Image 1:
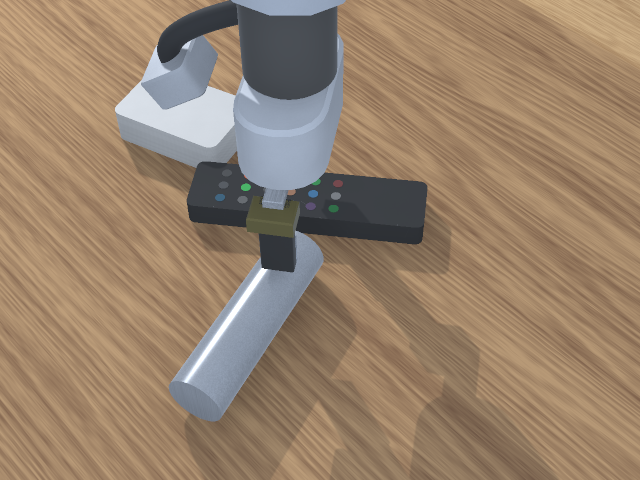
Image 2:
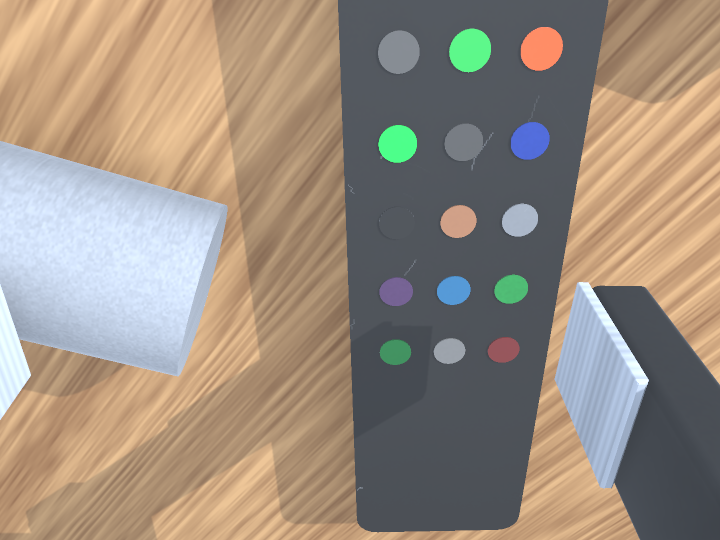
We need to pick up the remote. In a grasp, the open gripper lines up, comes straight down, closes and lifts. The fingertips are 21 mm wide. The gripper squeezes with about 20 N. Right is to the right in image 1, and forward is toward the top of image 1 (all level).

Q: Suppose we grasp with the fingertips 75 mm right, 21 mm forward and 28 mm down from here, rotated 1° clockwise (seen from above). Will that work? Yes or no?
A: Yes
